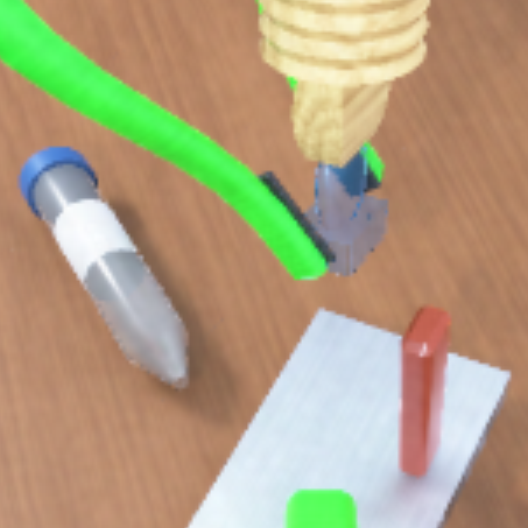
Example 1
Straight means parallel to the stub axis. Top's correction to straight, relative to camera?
14° toward the camera.
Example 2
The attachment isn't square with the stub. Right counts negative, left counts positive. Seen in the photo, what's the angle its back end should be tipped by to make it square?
3°
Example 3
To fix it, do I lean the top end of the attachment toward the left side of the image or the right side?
Left side
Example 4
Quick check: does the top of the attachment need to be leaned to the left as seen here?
Yes.
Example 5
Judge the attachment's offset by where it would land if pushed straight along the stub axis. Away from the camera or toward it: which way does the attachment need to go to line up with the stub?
toward
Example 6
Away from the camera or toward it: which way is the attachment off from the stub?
away
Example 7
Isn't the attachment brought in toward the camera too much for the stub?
No
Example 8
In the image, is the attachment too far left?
Yes
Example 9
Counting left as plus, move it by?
-21.6 mm
